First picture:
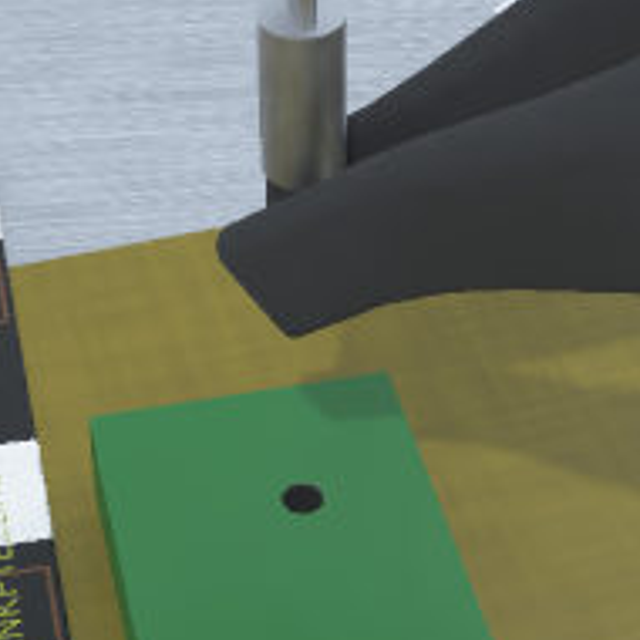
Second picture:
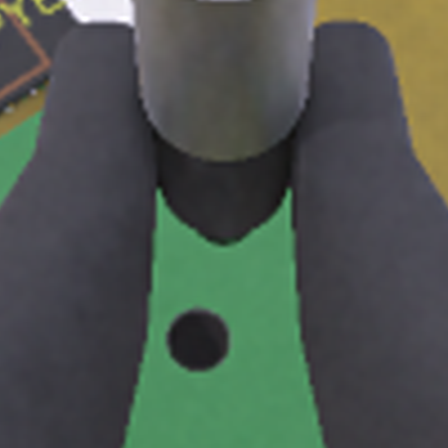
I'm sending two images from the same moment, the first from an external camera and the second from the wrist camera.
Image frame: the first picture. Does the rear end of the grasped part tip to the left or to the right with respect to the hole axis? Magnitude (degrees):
left, 1°
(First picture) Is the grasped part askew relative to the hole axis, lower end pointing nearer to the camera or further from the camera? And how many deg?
further, 3°
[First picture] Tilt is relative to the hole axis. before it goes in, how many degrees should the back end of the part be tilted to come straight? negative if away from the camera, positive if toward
-3°
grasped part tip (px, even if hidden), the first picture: x=306, y=311
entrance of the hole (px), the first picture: x=302, y=498
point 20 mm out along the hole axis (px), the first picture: x=304, y=397
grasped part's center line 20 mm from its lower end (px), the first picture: x=304, y=196
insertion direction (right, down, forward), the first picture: [-0.01, 0.76, 0.65]
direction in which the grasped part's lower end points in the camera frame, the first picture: [0.02, 0.72, 0.70]
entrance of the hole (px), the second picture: x=198, y=339
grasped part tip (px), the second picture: x=223, y=214
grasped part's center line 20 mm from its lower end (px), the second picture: x=223, y=114
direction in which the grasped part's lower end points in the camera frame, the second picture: [0.00, 0.45, 0.89]
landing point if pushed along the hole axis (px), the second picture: x=198, y=339
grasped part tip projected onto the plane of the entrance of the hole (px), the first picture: x=302, y=498
